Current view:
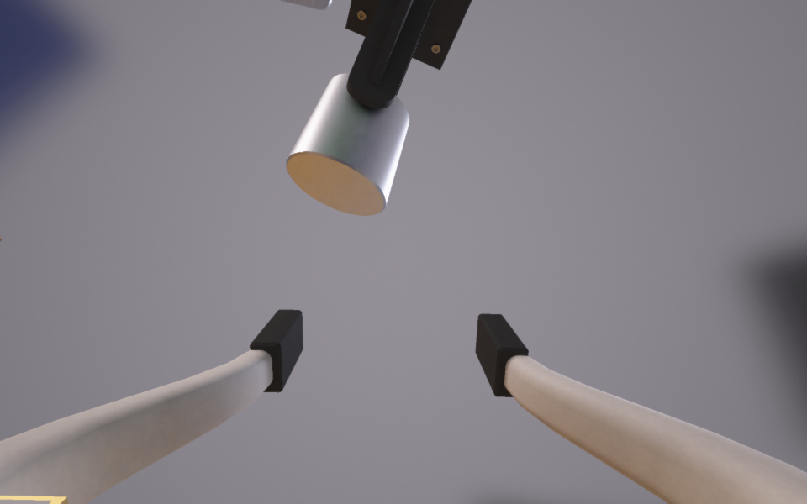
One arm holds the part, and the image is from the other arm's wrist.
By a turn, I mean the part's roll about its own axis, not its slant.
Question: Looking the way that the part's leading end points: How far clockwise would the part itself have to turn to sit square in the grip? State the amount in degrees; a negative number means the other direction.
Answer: 9
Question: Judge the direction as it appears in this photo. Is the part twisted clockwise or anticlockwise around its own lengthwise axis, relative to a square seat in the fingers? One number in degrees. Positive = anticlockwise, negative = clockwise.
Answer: -9
